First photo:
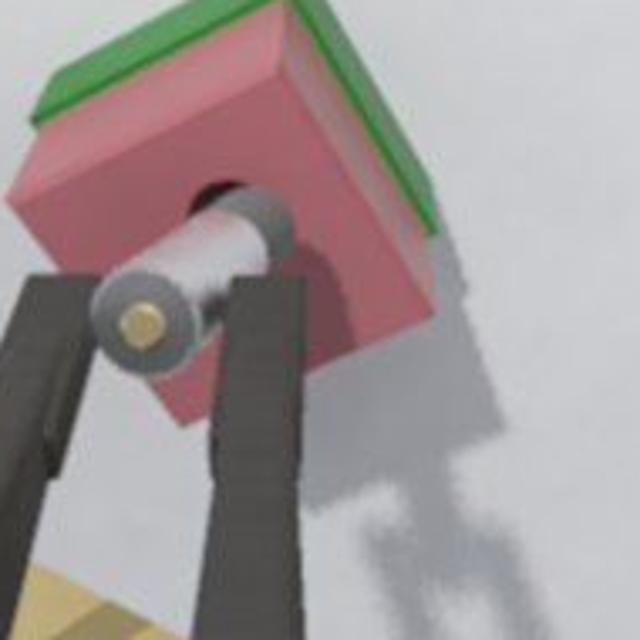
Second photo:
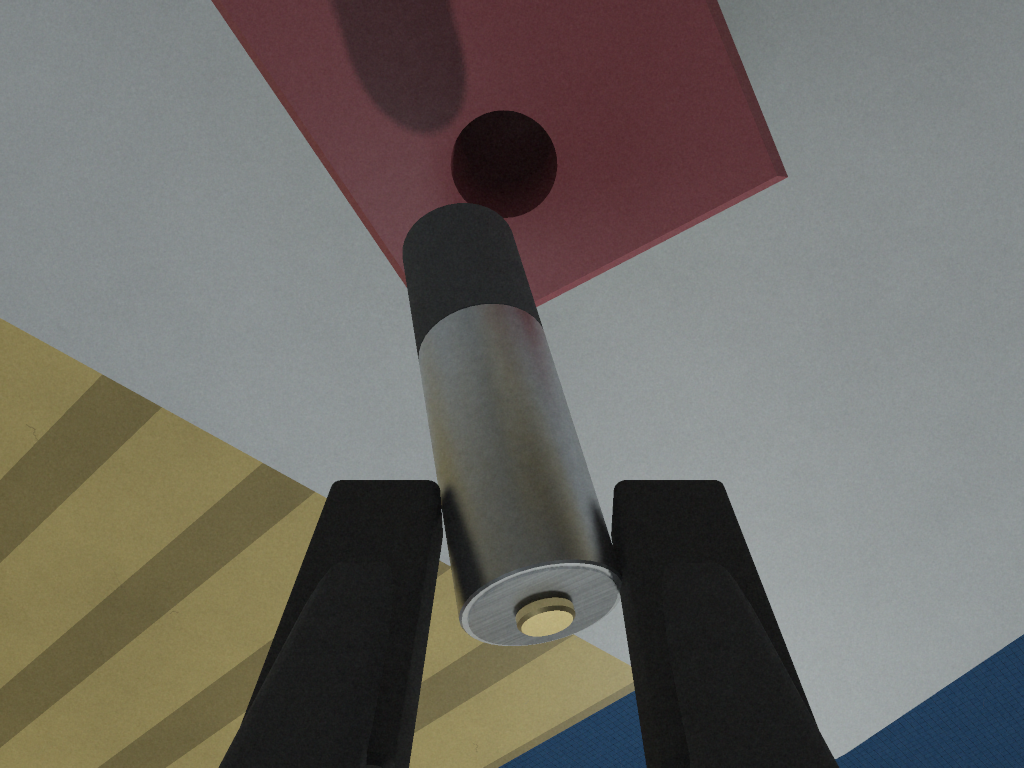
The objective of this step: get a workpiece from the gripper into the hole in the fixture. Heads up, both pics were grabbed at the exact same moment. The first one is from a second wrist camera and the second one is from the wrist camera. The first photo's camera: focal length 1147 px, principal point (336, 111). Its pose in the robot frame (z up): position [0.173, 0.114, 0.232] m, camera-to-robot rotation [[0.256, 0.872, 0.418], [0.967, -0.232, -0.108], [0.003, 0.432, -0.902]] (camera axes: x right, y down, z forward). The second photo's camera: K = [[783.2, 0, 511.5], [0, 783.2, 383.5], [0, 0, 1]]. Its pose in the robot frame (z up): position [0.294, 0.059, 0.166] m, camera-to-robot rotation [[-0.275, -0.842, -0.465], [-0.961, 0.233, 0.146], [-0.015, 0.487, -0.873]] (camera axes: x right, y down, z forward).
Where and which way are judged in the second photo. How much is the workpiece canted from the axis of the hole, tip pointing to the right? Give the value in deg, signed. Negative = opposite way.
-15
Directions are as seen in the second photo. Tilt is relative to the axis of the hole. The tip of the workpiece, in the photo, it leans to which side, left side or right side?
left
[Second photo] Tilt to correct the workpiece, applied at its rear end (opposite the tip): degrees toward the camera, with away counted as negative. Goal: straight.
16°
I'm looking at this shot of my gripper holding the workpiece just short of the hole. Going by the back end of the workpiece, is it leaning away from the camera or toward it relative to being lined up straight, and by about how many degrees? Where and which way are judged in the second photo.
Away from the camera, 16°
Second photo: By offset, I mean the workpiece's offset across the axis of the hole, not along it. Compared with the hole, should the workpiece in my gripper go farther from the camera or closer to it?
It should go closer to the camera.
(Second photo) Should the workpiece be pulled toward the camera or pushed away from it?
pulled
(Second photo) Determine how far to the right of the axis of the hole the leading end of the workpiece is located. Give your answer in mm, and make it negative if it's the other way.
-4.1
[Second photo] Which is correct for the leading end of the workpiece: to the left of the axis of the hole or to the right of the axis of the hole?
Left
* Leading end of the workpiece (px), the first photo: (254, 229)
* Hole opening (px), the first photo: (229, 216)
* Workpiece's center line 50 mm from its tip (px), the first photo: (144, 323)
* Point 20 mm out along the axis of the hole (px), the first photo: (219, 280)
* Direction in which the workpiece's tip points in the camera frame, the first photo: [0.19, -0.12, 0.97]
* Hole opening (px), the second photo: (503, 165)
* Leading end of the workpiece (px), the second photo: (458, 249)
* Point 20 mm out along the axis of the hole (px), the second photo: (499, 207)
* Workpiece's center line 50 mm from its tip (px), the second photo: (543, 609)
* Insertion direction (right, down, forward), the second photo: [0.01, -0.49, 0.87]
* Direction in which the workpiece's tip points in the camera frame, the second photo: [-0.19, -0.72, 0.67]
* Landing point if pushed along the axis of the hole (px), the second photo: (466, 213)
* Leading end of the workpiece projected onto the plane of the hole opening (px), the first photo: (259, 183)
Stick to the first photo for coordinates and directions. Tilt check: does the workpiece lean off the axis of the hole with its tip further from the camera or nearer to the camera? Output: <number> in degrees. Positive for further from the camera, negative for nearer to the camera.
16
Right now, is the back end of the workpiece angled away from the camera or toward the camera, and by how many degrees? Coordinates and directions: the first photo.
Toward the camera, 16 degrees
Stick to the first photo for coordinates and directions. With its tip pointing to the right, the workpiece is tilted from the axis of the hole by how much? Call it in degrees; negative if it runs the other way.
14
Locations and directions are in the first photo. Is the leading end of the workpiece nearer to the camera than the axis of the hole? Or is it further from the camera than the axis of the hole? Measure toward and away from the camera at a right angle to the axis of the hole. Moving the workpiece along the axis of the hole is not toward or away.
Nearer
